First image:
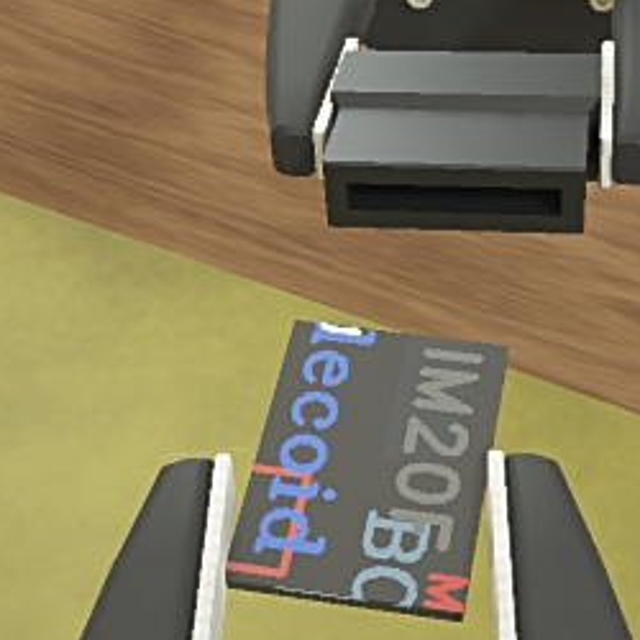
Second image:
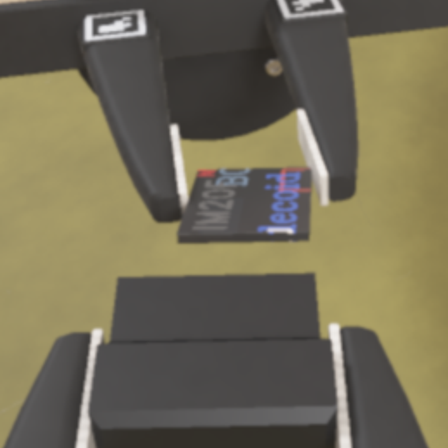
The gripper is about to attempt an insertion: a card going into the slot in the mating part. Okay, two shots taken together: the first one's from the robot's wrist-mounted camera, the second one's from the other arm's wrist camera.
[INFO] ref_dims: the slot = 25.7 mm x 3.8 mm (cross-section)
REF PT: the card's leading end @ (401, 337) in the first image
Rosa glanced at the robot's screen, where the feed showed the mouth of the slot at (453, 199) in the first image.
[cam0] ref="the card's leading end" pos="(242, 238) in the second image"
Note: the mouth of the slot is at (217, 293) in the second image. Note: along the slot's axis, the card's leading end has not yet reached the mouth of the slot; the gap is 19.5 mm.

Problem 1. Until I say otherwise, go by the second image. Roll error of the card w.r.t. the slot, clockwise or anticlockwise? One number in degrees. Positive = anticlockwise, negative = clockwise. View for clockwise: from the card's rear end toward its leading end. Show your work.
Across its leading end, its midline runs from (177, 239) to (309, 236)
Matched to the slot, that would run from (176, 236) to (309, 239)
So it's rolled about 3° clockwise
Answer: -3

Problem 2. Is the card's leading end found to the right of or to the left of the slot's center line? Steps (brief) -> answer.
Leading end at (242, 238), slot at (217, 293)
Gap along the axis ≈ 19.5 mm
Pushed straight in, it lands at (243, 318)
Its miss has a component of 25.9 px to the right
Scale that way ≈ 6.12 px/mm
Offset = 25.9 / 6.12 = 4.2 mm
Answer: Right

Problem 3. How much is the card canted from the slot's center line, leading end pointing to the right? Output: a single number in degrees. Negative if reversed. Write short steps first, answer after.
Leading end at (242, 238)
30 mm back along its center line: (254, 176)
If it were straight, that would be at (242, 136)
The difference has a component of 12.9 px to the right
At about 4.87 px/mm, that's 12.9 / 4.87 = 2.6 mm
Its rear end leans asin(2.6 / 30) = 5° that way, so its leading end points to the left
Answer: -5

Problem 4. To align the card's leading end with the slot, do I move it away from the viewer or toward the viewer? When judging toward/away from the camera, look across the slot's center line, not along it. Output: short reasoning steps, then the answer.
The second image: leading end at (242, 238), slot at (217, 293)
The first image: leading end at (401, 337), slot at (453, 199)
Let g be the gap along the axis, d the offset away from the second image's camera, and s the offset to the right in the second image
s ≈ 4.2 mm
In the second image it looks 10.0 mm out along the axis: 0.72 g - 0.69 d + 0.01 s = 10.0
In the first image it looks 16.0 mm out along the axis: 0.52 g + 0.83 d + 0.19 s = 16.0
Solving: g = 19.6 mm, d = 6.0 mm
Answer: Toward

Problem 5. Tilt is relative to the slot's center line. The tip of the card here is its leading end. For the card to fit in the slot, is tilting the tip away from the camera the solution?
Yes

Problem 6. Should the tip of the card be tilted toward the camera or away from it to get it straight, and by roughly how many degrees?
Away from the camera, 18°

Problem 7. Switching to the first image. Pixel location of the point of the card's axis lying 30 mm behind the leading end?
(345, 582)

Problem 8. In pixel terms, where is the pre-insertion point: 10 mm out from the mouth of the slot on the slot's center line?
(444, 245)

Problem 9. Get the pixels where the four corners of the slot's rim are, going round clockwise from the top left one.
(345, 183), (561, 188), (561, 216), (348, 210)

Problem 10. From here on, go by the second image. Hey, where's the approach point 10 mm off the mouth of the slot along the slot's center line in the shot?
(218, 250)

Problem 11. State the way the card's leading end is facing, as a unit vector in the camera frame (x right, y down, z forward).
[-0.06, 0.44, -0.89]

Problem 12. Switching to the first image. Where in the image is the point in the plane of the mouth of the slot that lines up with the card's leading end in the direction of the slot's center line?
(421, 242)
